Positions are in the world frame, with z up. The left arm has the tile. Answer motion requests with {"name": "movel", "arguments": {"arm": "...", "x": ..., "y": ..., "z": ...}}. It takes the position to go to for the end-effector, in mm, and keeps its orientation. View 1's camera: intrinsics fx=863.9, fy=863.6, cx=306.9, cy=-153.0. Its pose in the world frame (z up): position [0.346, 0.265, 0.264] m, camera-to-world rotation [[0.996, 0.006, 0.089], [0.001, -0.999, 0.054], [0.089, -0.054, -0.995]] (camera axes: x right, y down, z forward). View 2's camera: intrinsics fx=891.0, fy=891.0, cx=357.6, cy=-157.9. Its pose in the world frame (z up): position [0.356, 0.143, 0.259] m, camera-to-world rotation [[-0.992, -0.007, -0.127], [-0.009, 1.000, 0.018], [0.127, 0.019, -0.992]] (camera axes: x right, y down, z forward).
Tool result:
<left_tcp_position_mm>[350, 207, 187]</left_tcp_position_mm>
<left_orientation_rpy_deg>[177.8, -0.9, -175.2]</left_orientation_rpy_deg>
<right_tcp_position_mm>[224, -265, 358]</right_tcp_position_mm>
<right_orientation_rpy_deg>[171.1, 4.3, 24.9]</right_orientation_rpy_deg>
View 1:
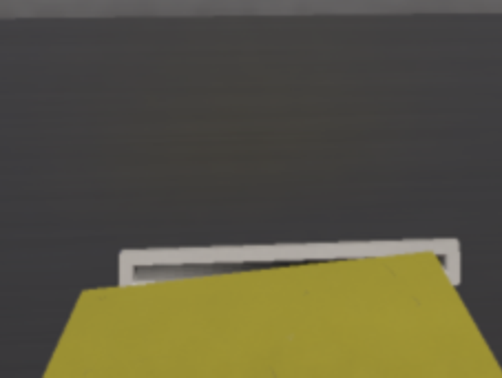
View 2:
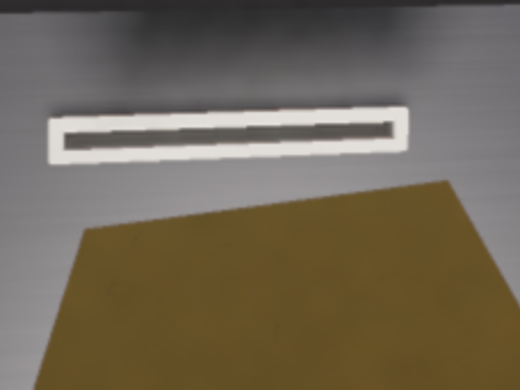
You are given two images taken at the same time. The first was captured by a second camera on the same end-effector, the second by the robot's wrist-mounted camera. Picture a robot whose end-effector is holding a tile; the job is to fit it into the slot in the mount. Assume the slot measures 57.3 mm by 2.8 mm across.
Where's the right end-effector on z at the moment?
358 mm

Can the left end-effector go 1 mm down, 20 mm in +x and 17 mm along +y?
{"name": "movel", "arguments": {"arm": "left", "x": 370, "y": 224, "z": 186}}

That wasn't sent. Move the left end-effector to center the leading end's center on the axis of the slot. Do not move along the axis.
{"name": "movel", "arguments": {"arm": "left", "x": 356, "y": 201, "z": 187}}

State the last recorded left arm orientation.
[177.8, -0.9, -175.2]
